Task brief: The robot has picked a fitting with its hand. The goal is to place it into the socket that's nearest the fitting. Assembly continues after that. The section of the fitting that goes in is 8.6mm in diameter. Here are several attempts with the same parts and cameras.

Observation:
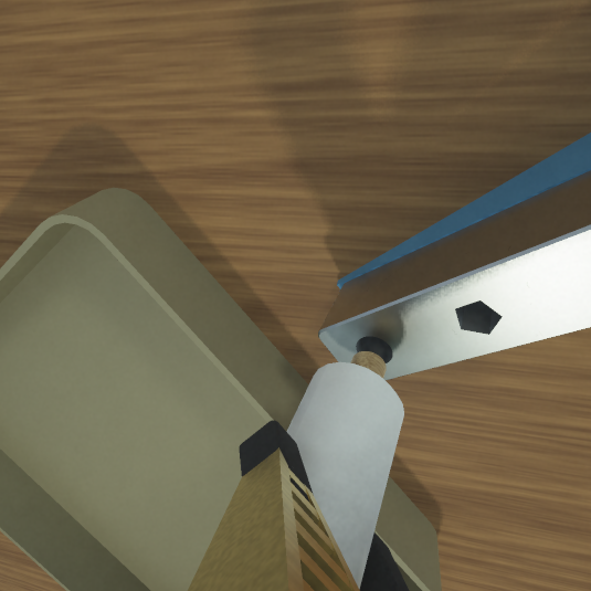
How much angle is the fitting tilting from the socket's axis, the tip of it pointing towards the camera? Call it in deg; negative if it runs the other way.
0

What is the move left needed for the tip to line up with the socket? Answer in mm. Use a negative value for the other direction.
0
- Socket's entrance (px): (374, 350)
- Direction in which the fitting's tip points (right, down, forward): [0.44, -0.53, 0.72]

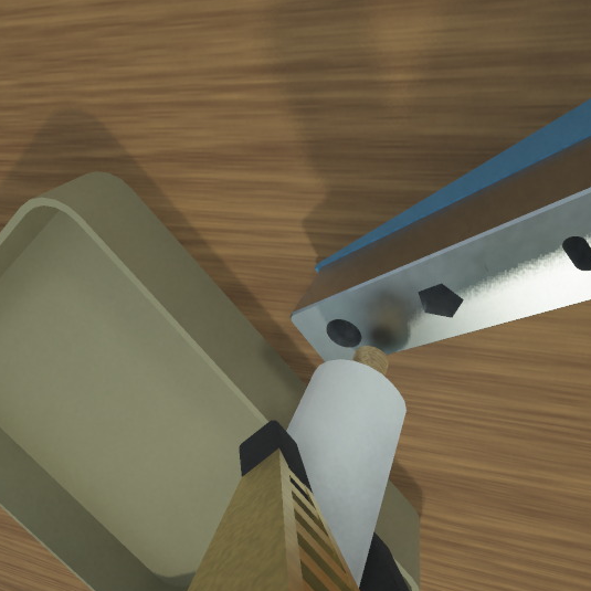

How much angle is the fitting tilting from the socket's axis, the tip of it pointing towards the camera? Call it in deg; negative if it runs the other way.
1

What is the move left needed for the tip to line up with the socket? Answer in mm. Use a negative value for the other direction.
9
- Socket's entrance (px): (343, 333)
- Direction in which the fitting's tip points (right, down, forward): [0.45, -0.57, 0.69]

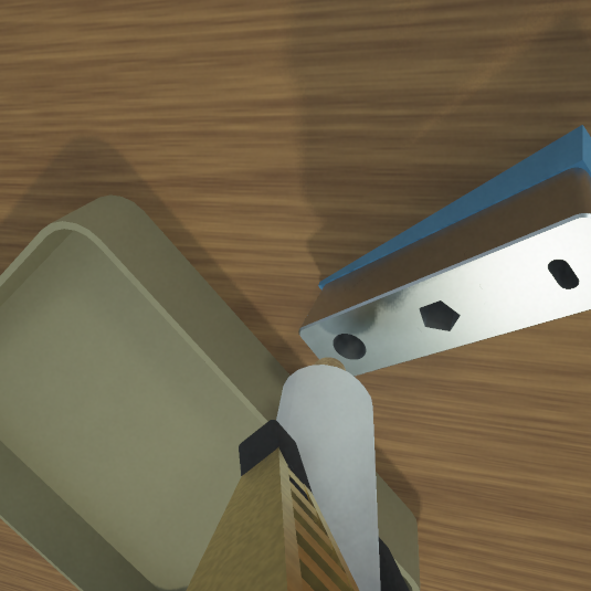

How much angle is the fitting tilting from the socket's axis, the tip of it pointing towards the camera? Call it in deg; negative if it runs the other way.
-11

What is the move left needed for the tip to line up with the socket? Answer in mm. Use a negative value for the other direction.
-2
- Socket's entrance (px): (349, 346)
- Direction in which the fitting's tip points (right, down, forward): [0.21, -0.44, 0.87]

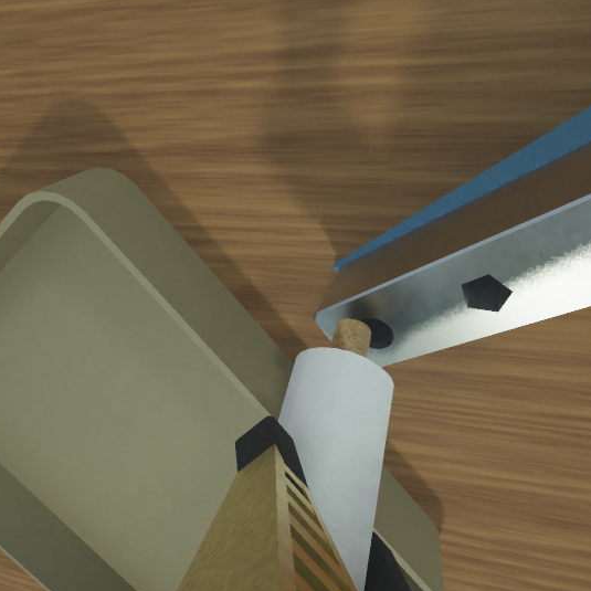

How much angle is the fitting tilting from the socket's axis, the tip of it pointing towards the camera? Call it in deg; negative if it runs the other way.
16

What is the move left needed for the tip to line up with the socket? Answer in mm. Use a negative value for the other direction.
-5
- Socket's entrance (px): (373, 333)
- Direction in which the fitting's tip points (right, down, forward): [0.31, -0.76, 0.56]
